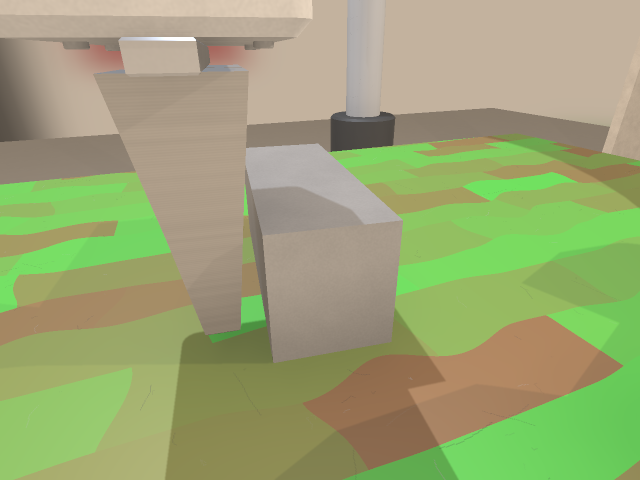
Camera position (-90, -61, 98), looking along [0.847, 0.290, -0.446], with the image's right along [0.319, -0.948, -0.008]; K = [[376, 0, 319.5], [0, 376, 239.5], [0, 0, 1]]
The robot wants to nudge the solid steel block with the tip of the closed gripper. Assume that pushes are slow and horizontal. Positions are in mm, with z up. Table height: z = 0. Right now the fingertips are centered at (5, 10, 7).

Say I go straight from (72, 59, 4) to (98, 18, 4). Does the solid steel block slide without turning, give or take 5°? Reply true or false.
false
